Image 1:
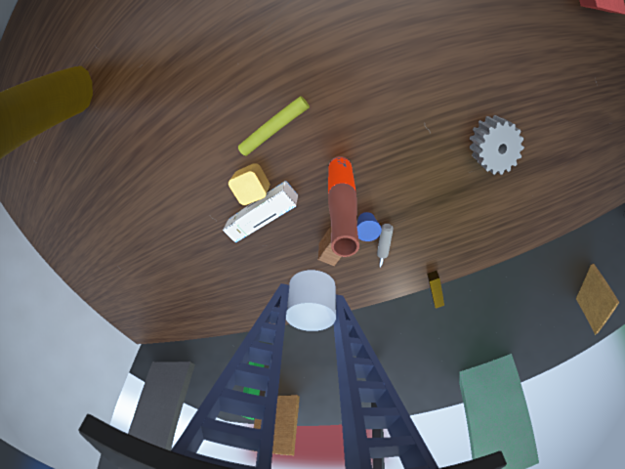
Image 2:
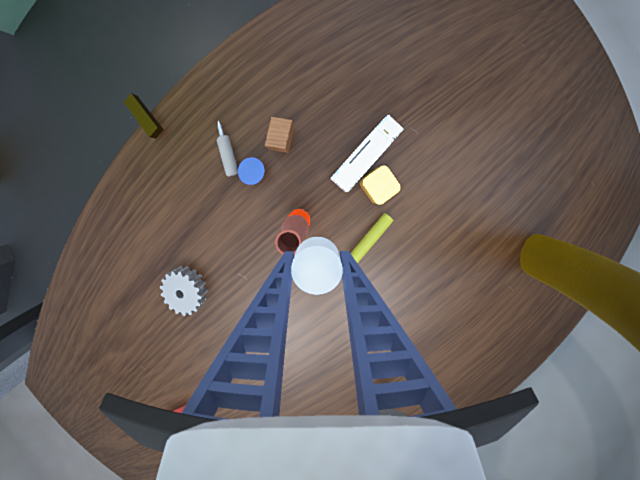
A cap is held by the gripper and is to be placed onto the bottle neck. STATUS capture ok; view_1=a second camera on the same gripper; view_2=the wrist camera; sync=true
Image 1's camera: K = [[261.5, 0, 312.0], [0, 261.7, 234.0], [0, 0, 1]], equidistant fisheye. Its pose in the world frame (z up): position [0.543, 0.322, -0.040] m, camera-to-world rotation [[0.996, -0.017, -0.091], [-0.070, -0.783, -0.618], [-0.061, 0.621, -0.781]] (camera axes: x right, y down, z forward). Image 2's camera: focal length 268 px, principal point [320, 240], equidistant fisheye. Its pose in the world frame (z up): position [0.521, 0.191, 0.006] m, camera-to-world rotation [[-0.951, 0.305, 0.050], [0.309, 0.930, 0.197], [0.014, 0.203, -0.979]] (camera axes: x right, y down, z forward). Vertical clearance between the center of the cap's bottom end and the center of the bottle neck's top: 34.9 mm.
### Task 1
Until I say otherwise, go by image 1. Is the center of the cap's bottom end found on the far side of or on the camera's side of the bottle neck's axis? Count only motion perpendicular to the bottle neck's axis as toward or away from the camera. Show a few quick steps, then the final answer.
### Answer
Image 1: leading end at [312, 285], bottle neck at [345, 246]
Image 2: leading end at [317, 258], bottle neck at [288, 242]
Let g be the gap along the axis, d the offset away from image 1's camera, and s the offset to the right in image 1
s ≈ -17.3 mm
In image 1 it looks 18.0 mm out along the axis: 0.66 g + 0.75 d + 0.06 s = 18.0
In image 2 it looks 0.7 mm out along the axis: 0.24 g - 0.72 d + 0.65 s = 0.7
Solving: g = 34.6 mm, d = -5.1 mm
So: camera's side
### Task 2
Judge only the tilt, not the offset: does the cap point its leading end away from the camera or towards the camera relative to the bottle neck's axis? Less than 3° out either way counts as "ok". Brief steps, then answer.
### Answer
Leading end at [312, 285]
10 mm back along its center line: [311, 301]
If it were straight, that would be at [311, 301]
The difference has a component of 0.1 px towards the camera
At about 1.29 px/mm, that's 0.1 / 1.29 = 0.1 mm
Its tail end leans asin(0.1 / 10) = 1° that way, so its leading end points away from the camera
So: ok
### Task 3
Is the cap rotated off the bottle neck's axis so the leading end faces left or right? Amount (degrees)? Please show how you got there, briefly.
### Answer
Leading end at [312, 285]
10 mm back along its center line: [311, 301]
If it were straight, that would be at [311, 301]
The difference has a component of 0.4 px right
At about 2.17 px/mm, that's 0.4 / 2.17 = 0.2 mm
Its tail end leans asin(0.2 / 10) = 1° that way, so its leading end points left
So: left, 1°
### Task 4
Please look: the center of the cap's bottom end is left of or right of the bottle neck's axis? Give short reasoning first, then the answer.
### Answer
Leading end at [312, 285], bottle neck at [345, 246]
Gap along the axis ≈ 34.9 mm
Pushed straight on, it lands at [316, 239]
Its miss has a component of 29.3 px left
Scale that way ≈ 1.7 px/mm
Offset = 29.3 / 1.7 = 17.2 mm
So: left
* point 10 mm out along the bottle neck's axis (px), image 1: [345, 258]
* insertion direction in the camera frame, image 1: [0.06, -0.62, 0.78]
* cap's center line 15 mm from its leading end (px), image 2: [316, 267]
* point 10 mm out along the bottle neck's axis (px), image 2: [286, 246]
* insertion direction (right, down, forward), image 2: [-0.01, -0.20, 0.98]
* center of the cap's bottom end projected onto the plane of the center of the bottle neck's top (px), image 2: [317, 243]
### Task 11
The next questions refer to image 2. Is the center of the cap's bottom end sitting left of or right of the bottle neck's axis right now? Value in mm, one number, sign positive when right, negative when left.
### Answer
18.1
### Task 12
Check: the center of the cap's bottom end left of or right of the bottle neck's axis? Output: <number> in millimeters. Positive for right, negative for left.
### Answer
18.1
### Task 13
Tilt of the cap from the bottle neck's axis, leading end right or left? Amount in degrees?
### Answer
right, 1°
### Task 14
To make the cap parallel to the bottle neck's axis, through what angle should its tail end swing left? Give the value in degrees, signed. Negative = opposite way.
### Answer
-1
